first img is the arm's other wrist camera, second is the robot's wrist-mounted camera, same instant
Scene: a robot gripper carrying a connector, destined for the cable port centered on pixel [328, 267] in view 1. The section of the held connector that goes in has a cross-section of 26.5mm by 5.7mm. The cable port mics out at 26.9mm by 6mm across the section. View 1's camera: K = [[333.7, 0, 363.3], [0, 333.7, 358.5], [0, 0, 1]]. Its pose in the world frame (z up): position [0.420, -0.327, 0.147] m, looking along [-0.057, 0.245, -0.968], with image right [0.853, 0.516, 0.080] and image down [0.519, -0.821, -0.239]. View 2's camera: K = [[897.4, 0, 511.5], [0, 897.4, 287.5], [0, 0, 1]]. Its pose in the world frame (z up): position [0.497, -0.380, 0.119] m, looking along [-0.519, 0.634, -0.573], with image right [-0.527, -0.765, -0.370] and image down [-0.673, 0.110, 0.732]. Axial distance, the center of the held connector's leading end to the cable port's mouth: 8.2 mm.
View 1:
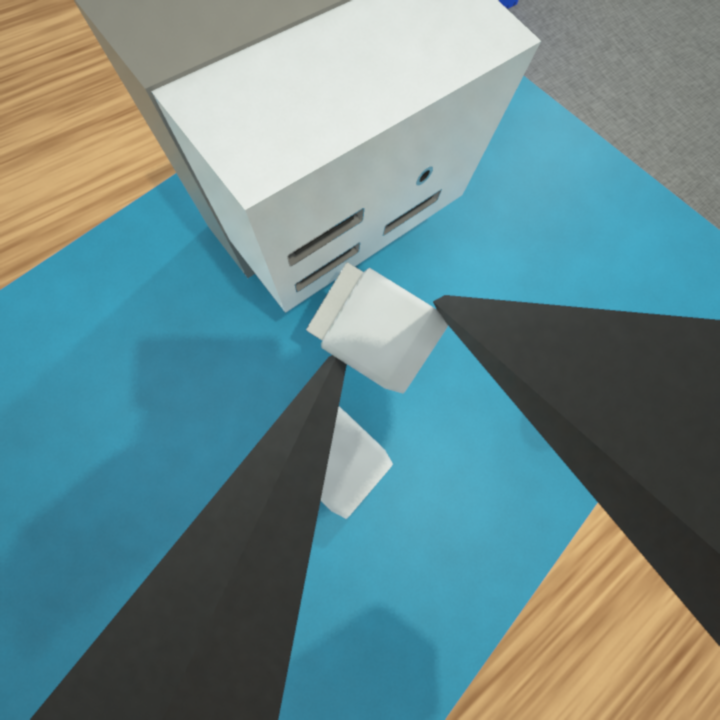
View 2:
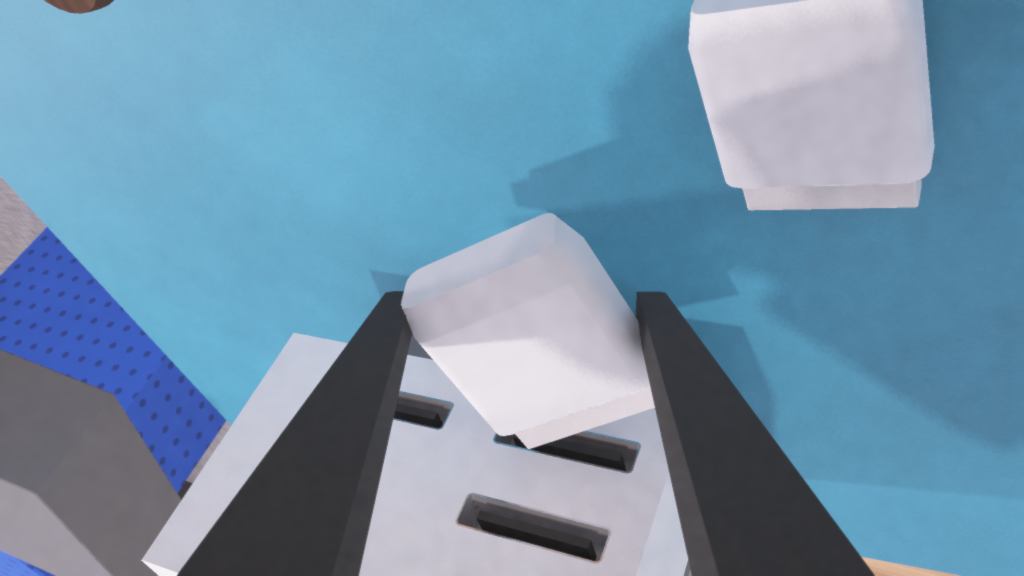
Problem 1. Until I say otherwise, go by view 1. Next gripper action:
Swing the connector's rear end 18.8 degrees to the left and 6.3 degrees toward the viewer, pivoting on its leading end. Turn it 21.1 degrees clockwise, as seen from its rear end. Move the connector 6.7 mm to the right. Then push it straight in.
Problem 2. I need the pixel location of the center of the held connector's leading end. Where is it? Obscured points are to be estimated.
[327, 297]
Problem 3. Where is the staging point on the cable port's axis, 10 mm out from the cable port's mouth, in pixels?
[346, 288]
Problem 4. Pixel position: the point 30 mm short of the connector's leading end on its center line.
[402, 344]
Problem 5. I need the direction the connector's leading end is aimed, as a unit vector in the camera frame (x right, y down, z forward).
[-0.84, -0.54, 0.05]
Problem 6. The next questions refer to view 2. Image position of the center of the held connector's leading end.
[594, 416]
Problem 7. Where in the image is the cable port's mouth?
[565, 442]
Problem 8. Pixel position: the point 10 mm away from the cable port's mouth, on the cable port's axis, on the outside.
[555, 411]
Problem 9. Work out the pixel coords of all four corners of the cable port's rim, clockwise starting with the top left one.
[505, 415], [640, 444], [630, 472], [493, 441]
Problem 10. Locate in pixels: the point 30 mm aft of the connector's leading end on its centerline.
[506, 301]
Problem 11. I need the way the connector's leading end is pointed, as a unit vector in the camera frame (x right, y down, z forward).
[0.51, 0.68, 0.52]
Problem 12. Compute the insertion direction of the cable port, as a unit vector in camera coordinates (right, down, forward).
[0.22, 0.67, 0.71]
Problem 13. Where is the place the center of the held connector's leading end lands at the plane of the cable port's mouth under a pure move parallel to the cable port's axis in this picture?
[601, 441]
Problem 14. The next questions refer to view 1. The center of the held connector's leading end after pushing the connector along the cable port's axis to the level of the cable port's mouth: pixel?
[313, 279]
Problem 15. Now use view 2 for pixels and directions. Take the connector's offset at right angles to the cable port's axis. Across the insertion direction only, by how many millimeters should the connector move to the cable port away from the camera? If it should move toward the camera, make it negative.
+2.1 mm
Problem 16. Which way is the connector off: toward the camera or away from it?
Toward the camera, 2.1 mm.
